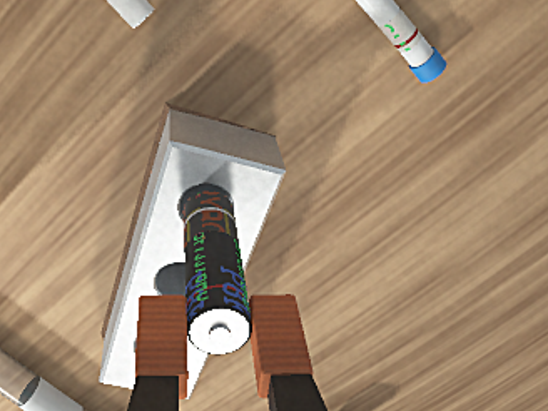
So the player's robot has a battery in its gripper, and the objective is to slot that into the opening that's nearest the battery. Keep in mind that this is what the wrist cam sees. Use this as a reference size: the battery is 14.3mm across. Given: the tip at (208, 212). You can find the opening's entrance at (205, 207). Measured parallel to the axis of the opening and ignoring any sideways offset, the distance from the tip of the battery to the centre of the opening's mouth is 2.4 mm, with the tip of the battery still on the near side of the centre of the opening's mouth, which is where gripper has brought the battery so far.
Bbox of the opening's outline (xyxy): [179, 184, 231, 228]
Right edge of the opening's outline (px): (231, 205)
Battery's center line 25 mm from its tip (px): (213, 264)
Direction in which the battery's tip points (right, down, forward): [0.00, -0.59, 0.81]
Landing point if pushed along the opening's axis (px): (208, 208)
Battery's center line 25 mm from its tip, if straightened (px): (213, 265)
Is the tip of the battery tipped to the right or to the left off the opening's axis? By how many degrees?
0.3 degrees left
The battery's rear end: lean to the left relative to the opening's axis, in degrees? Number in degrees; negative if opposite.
-0.3
